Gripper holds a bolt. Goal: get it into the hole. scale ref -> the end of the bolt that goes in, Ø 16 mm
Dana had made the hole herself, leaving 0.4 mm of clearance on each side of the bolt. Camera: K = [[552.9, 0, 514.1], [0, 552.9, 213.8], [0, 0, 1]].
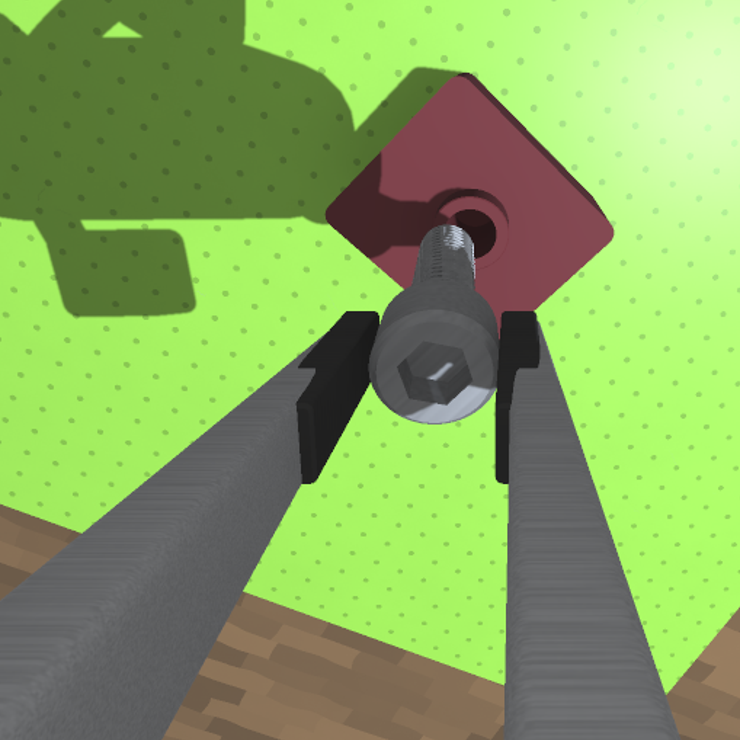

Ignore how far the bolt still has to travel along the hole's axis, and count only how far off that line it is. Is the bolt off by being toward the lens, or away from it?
Away from the lens, 1.7 mm.

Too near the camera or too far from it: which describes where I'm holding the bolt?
Too far from it.

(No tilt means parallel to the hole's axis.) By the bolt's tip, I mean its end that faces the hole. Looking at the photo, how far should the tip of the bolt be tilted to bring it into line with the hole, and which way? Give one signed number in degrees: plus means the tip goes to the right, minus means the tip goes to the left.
3°

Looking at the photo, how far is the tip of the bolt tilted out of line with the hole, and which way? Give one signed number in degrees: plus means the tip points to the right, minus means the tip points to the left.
-3°

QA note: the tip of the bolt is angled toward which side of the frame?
Left

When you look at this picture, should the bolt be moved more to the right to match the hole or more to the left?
right

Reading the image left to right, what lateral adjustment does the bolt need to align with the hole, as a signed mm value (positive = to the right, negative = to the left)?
+6.0 mm
